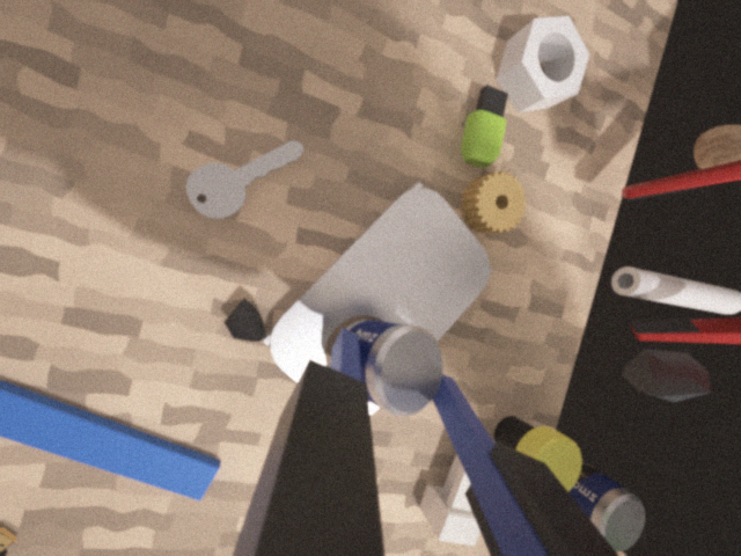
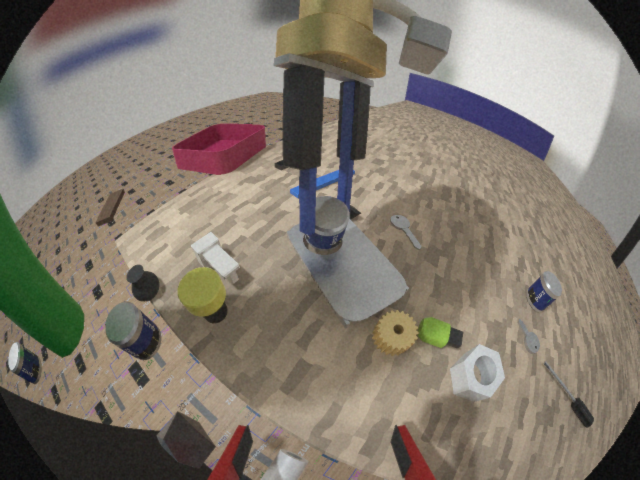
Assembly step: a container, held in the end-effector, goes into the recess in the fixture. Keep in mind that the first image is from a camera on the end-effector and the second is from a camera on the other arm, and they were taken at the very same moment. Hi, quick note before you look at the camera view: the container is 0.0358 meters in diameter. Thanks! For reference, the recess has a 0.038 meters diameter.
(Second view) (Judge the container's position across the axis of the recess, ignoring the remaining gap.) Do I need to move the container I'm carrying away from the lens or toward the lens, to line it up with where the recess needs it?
I need to move it toward the lens.
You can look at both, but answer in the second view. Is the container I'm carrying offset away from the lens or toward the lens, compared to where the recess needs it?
It's offset away from the lens.
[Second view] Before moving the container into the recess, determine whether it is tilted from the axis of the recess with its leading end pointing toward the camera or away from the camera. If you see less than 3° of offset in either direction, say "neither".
Away
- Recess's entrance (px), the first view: (362, 352)
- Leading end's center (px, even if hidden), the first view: (363, 356)
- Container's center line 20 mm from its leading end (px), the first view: (388, 363)
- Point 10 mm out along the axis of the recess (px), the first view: (367, 358)
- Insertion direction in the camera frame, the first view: [-0.29, -0.09, 0.95]
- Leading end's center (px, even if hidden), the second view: (323, 234)
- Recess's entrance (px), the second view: (322, 239)
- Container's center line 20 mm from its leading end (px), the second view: (325, 223)
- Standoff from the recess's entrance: 6 mm
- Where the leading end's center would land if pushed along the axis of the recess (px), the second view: (323, 239)
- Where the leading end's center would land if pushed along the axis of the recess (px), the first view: (359, 352)
